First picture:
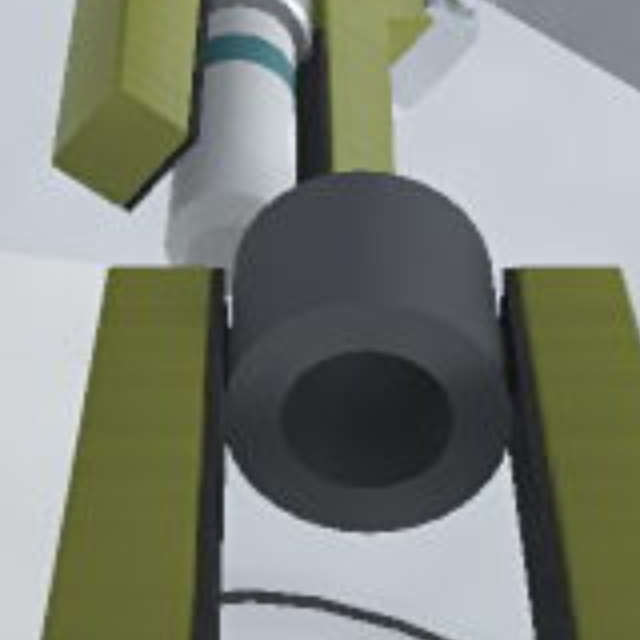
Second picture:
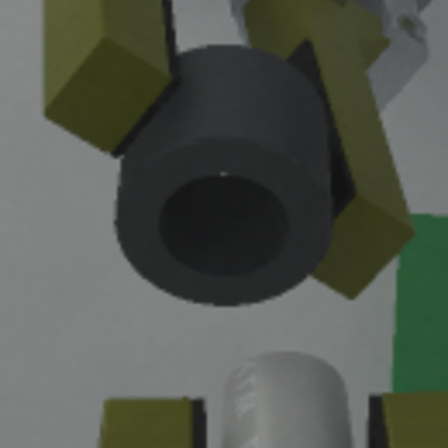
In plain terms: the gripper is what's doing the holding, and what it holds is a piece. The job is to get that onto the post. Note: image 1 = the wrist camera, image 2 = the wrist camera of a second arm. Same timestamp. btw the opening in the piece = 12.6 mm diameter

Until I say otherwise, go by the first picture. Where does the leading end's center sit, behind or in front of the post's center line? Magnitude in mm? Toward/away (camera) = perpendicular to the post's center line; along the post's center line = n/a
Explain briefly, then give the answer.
The first picture: leading end at [362, 277], post at [229, 260]
The second picture: leading end at [223, 226], post at [283, 381]
Let g be the gap along the axis, d the offset away from the first picture's camera, and s the offset to the right in the first picture
s ≈ 11.3 mm
In the first picture it looks 0.9 mm out along the axis: 0.64 g + 0.77 d - 0.04 s = 0.9
In the second picture it looks 14.6 mm out along the axis: 0.71 g - 0.53 d + 0.46 s = 14.6
Solving: g = 9.0 mm, d = -5.7 mm
Final answer: In front, 5.7 mm
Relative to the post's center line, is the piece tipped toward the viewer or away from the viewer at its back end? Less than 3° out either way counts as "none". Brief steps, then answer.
Leading end at [362, 277]
10 mm back along its center line: [365, 363]
If it were straight, that would be at [367, 367]
The difference has a component of 3.1 px toward the viewer
At about 10.31 px/mm, that's 3.1 / 10.31 = 0.3 mm
Its back end leans asin(0.3 / 10) = 2° that way, so its leading end points away from the viewer
Final answer: none
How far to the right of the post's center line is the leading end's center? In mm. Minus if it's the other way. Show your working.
Leading end at [362, 277], post at [229, 260]
Gap along the axis ≈ 9.0 mm
Pushed straight on, it lands at [357, 207]
Its miss has a component of 128.6 px to the right
Scale that way ≈ 11.43 px/mm
Offset = 128.6 / 11.43 = 11.3 mm
Final answer: 11.3
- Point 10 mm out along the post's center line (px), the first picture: [225, 341]
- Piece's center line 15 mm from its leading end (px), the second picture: [226, 133]
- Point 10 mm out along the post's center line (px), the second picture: [278, 308]
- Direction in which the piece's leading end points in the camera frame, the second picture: [-0.04, 0.50, -0.87]
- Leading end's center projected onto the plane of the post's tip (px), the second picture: [225, 290]
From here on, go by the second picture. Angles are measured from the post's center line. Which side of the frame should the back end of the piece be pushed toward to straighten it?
Left
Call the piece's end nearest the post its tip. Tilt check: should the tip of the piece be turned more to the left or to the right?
right
